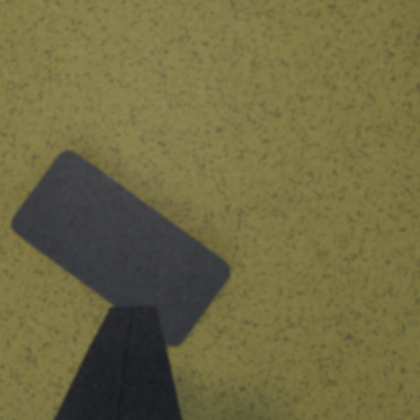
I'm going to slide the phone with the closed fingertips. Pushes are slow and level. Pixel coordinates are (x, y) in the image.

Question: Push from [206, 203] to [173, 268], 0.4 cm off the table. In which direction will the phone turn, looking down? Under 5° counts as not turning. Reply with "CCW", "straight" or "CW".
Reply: CW
